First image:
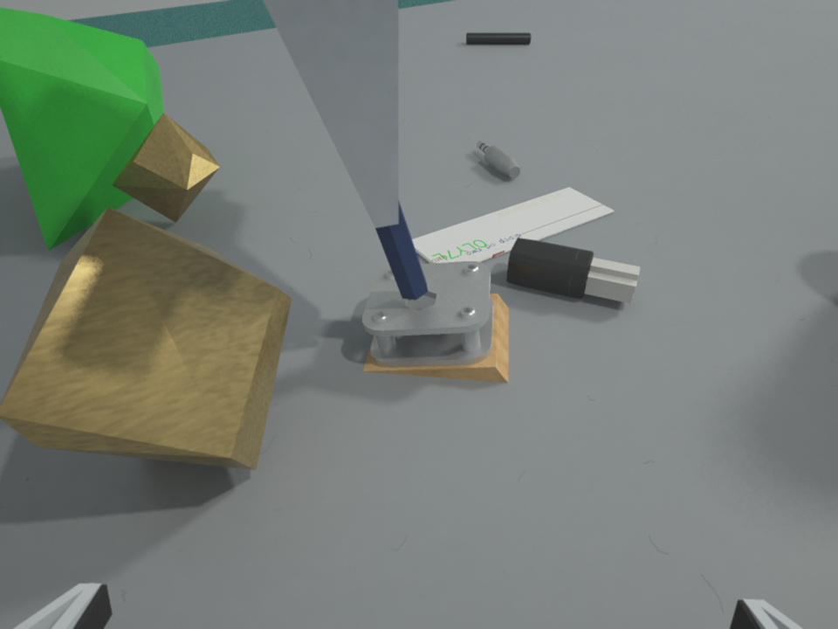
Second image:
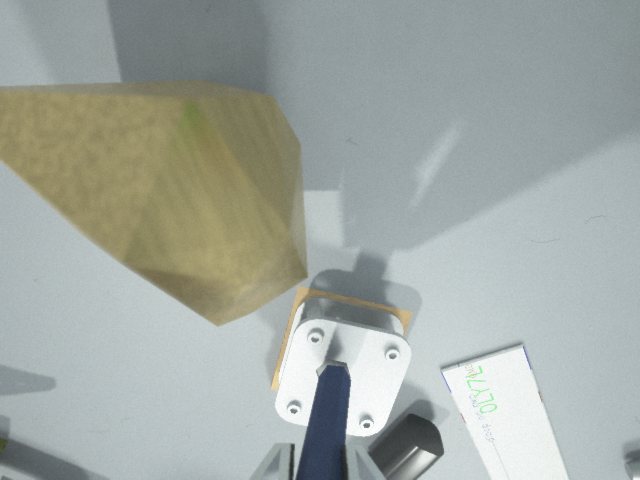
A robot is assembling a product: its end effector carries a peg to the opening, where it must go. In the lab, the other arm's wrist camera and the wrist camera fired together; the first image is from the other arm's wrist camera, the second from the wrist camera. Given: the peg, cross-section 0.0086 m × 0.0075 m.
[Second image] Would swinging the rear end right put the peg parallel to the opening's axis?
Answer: yes

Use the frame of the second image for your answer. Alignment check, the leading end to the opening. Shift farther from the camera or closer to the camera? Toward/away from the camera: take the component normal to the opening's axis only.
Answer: farther

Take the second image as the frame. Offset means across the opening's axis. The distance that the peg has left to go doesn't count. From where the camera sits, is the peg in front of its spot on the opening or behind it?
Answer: in front

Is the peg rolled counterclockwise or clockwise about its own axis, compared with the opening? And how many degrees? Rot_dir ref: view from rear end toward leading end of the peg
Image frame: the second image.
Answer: counterclockwise, 12.2 deg

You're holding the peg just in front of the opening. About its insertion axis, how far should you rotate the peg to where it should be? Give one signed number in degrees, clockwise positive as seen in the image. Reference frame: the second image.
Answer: +12.2°

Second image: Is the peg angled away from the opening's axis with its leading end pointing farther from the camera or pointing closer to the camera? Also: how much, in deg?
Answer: farther, 7.4 deg

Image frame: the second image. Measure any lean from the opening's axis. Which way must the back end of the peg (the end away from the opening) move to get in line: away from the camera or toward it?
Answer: Away from the camera
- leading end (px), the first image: (414, 289)
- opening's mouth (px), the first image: (420, 299)
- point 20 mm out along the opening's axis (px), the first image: (409, 238)
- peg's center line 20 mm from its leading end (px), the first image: (394, 234)
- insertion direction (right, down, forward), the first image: [0.14, 0.79, 0.59]
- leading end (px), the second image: (334, 378)
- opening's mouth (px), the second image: (333, 373)
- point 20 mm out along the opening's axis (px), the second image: (336, 429)
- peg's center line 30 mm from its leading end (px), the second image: (321, 460)
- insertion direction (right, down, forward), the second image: [-0.01, -0.35, 0.94]
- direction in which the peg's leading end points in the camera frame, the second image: [0.12, -0.23, 0.96]
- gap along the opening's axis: 4 mm
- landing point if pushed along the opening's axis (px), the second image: (334, 370)
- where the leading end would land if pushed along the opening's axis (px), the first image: (416, 300)
